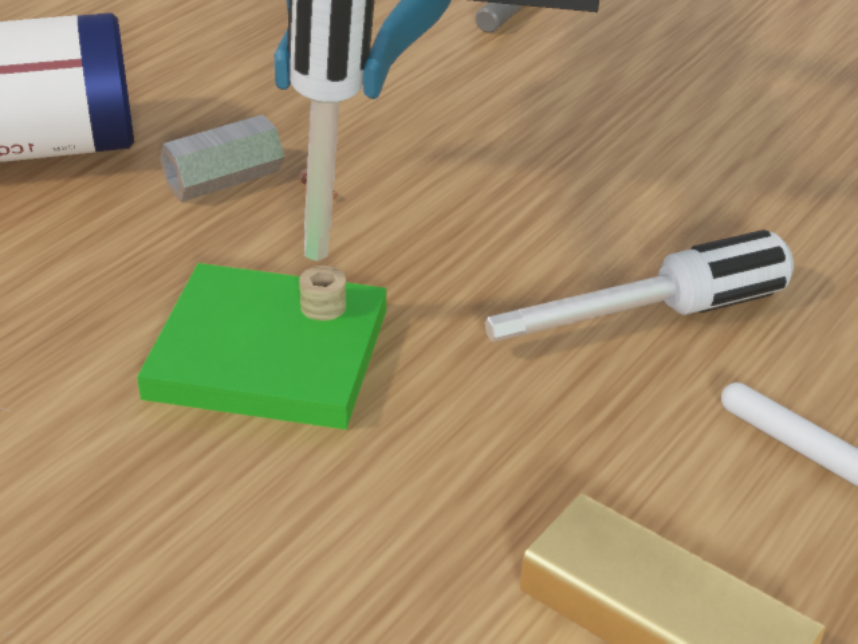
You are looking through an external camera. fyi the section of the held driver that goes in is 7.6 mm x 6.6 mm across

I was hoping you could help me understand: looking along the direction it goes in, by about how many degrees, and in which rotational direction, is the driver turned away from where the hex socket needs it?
10° clockwise

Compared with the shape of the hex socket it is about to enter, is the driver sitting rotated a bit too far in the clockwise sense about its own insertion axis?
Yes

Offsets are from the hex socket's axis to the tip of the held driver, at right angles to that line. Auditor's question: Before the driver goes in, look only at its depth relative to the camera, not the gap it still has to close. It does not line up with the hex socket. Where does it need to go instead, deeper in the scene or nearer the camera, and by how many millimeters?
Nearer the camera, 3.2 mm

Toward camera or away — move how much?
3.2 mm toward the camera.

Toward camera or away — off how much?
3.2 mm away from the camera.

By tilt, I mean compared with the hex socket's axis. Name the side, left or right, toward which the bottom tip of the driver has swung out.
left

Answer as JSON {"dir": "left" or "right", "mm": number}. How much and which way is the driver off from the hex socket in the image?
{"dir": "left", "mm": 1.7}

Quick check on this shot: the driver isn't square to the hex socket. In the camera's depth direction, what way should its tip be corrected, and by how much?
Toward the camera, 8°

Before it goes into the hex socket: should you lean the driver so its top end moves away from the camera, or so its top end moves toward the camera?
away

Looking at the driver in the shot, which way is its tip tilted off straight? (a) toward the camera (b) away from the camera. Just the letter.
b
